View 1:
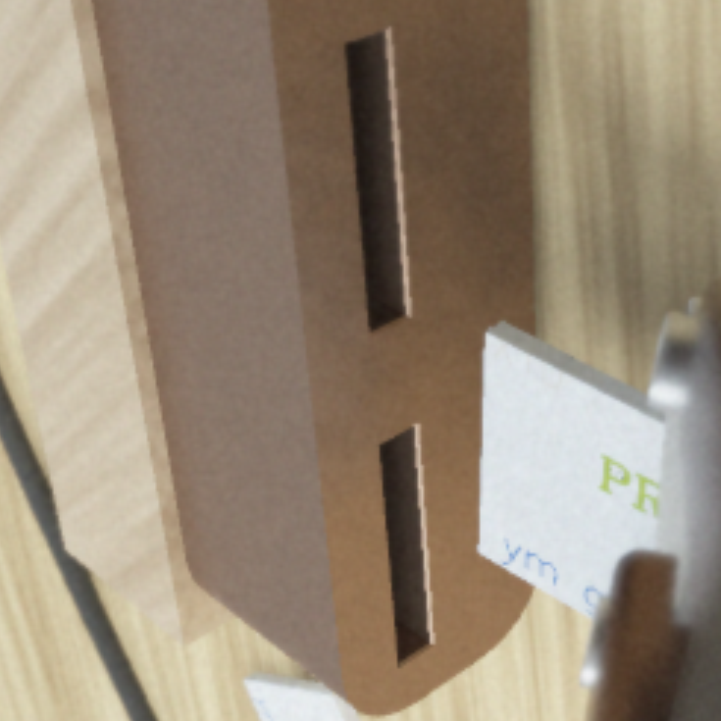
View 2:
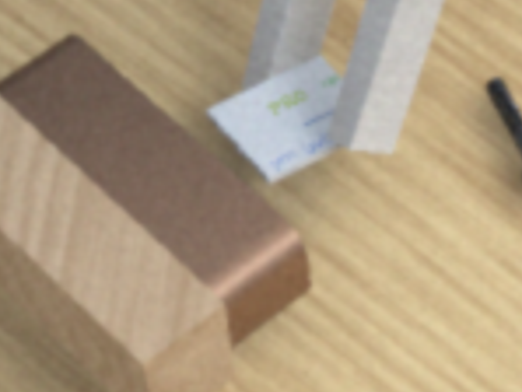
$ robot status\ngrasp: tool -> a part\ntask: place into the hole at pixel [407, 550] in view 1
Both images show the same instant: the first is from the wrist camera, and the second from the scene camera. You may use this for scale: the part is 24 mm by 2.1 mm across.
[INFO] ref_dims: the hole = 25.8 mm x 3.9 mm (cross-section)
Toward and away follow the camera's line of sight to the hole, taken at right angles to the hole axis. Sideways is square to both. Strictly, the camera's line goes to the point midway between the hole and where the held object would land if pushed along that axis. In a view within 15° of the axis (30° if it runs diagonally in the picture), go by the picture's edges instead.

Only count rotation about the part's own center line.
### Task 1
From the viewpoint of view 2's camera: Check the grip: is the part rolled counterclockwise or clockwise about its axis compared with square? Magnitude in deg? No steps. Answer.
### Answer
clockwise, 19°
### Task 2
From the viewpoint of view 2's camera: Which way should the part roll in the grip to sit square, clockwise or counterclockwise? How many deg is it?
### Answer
counterclockwise, 19°
